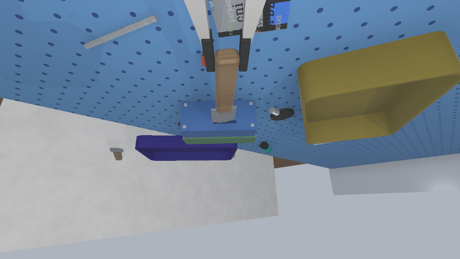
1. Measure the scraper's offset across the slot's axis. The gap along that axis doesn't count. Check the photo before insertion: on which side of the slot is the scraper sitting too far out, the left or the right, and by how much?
The left, 2.1 mm
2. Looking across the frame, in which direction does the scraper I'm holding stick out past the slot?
To the left.
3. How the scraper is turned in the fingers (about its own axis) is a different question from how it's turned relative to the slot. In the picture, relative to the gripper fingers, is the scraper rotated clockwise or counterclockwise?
It's rotated counterclockwise.
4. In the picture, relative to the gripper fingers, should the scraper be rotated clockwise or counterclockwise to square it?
It should be rotated clockwise.
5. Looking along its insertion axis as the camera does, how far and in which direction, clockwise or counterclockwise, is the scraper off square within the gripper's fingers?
It's 8° counterclockwise off square in the fingers.
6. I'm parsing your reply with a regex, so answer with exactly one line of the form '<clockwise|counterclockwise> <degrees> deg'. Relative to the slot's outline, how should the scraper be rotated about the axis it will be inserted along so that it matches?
clockwise 8 deg
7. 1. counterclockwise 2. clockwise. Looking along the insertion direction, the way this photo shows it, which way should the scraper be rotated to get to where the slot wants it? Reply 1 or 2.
2
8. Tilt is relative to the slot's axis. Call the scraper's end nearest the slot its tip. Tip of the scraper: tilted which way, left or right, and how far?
3° to the left
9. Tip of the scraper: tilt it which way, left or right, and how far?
3° to the right
